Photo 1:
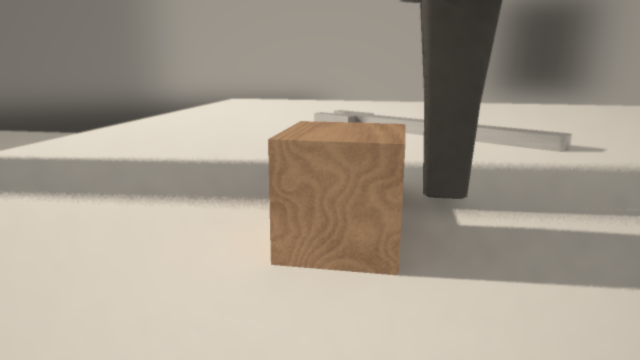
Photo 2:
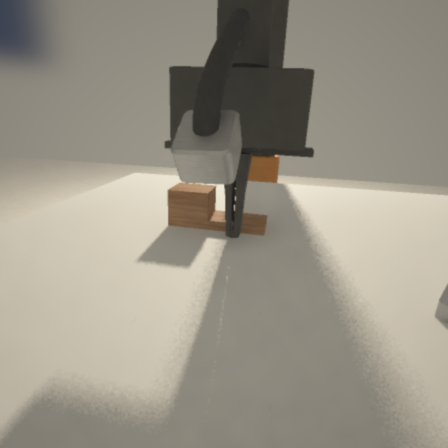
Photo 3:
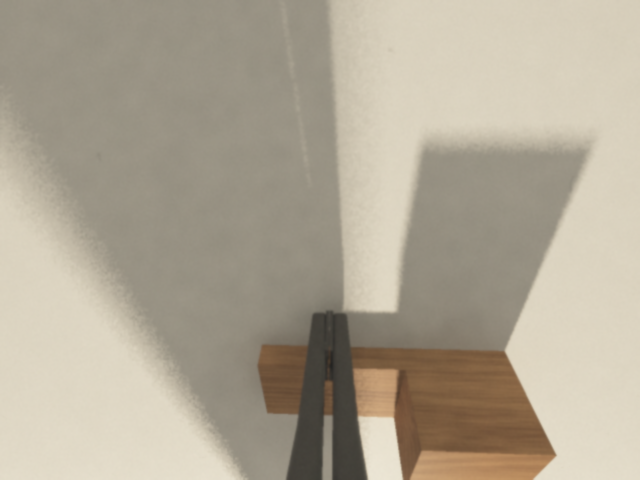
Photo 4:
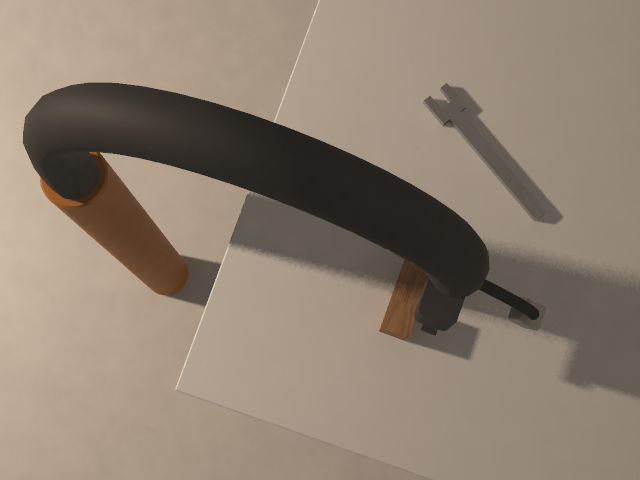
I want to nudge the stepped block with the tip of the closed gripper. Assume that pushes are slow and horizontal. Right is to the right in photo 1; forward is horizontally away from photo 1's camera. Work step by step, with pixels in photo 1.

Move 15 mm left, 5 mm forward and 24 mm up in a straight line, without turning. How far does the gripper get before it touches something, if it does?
Path of the gripper's tip: (444, 194) to (409, 135)
Height above the table: 4 mm to 28 mm
Nothing is in the way.
Answer: All the way
